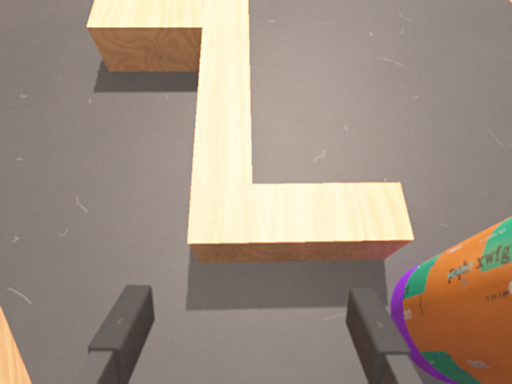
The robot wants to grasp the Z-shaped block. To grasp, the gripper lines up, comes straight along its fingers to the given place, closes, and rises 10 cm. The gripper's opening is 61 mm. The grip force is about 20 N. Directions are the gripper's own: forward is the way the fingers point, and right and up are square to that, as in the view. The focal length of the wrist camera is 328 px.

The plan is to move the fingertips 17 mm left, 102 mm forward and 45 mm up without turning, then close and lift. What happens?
It's held firmly, and lifts cleanly.
